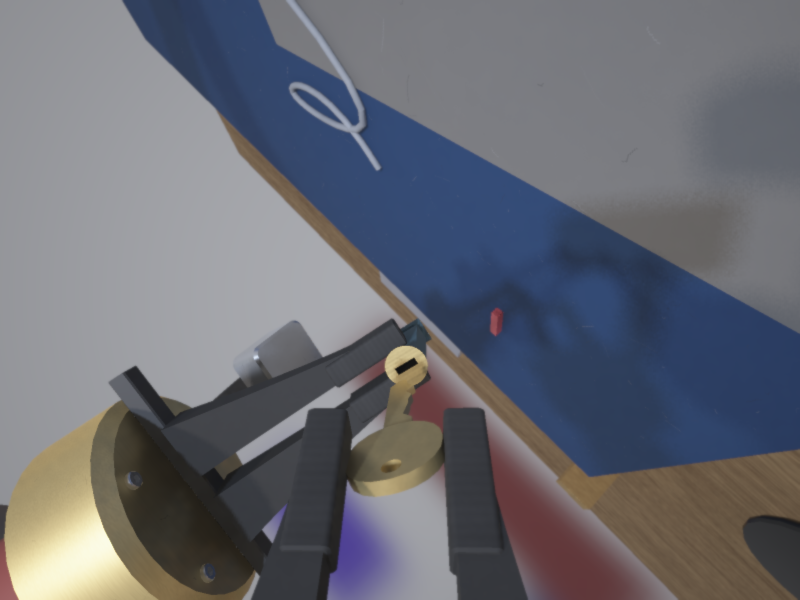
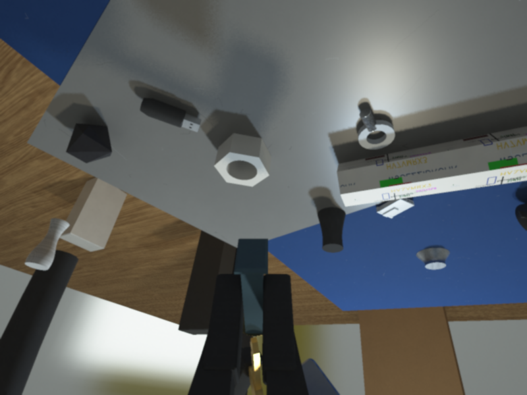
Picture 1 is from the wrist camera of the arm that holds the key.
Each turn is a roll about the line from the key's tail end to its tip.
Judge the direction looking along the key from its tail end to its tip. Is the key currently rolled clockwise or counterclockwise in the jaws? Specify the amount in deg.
counterclockwise, 16 degrees
